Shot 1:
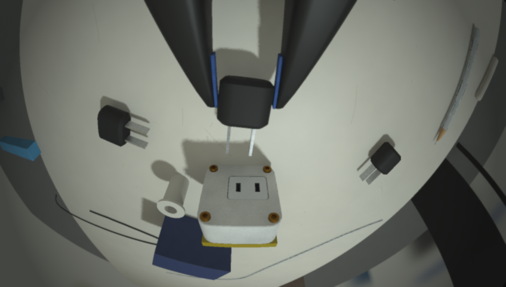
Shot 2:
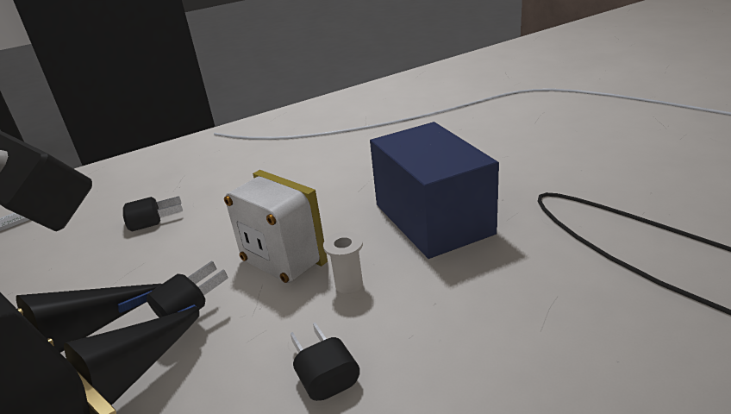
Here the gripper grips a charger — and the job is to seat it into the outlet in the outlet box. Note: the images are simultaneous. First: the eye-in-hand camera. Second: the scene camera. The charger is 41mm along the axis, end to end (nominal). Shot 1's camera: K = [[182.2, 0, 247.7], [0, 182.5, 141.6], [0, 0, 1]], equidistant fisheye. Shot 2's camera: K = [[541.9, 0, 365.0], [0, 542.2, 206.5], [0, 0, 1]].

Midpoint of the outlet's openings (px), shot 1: (247, 187)
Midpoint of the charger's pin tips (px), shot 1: (238, 152)
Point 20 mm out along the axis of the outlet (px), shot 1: (248, 164)
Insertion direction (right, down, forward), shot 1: [-0.03, 0.83, 0.56]
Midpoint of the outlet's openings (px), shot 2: (253, 241)
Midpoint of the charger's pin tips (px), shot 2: (220, 269)
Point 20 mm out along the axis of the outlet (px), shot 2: (227, 257)
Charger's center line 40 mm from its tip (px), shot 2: (158, 312)
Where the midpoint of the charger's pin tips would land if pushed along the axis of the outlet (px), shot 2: (259, 243)
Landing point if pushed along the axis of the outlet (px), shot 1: (238, 187)
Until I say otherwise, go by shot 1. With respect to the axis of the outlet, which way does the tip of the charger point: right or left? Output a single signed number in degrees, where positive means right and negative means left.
-6
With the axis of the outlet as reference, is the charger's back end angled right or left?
Right
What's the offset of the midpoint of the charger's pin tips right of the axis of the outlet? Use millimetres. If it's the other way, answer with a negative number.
-6.1
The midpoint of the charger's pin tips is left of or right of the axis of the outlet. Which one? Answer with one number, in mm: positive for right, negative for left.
-6.1
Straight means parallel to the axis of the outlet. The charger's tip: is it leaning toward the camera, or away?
toward
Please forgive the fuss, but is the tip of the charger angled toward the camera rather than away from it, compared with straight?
Yes
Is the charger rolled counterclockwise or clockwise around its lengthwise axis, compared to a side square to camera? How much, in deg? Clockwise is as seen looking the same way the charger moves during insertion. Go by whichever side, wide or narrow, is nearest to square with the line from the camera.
Counterclockwise, 2°
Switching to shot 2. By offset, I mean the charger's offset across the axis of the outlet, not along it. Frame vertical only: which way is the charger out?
Toward the bottom
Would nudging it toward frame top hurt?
No
